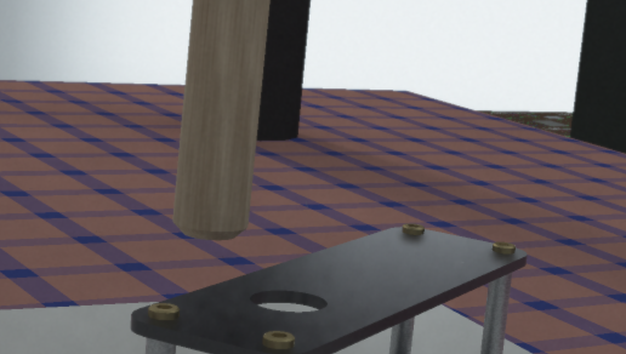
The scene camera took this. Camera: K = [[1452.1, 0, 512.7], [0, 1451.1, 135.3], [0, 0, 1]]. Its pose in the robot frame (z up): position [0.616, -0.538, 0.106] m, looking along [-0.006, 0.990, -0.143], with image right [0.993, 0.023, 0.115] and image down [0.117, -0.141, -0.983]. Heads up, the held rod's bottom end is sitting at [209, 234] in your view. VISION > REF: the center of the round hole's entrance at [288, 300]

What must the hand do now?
Shift the held rod 15 mm right and 2 mm away from the camera. Then slide it straight in.

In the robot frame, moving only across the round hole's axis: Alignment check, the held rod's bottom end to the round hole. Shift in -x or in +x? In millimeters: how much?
+x, 14 mm

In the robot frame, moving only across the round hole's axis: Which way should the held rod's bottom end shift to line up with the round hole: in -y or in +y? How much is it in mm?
+y, 5 mm

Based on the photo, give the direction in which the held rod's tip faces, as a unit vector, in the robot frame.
[0.00, -0.02, -1.00]

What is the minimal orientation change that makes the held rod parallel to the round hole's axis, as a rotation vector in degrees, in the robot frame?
[1, 0, 0]

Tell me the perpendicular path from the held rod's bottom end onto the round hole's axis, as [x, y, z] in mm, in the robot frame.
[14.3, 4.8, 0.0]

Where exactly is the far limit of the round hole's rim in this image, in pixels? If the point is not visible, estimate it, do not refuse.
[288, 290]

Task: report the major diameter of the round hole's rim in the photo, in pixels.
77 px

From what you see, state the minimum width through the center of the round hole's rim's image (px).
21 px

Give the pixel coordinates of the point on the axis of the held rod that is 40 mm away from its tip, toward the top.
[230, 8]

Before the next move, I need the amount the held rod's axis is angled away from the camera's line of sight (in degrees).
78°

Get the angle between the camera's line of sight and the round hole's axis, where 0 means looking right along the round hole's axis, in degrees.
74°

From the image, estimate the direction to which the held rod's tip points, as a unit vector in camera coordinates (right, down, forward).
[-0.12, 0.99, 0.13]

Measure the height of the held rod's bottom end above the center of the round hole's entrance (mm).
12 mm

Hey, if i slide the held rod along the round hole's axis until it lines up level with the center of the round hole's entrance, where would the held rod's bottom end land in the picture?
[203, 298]
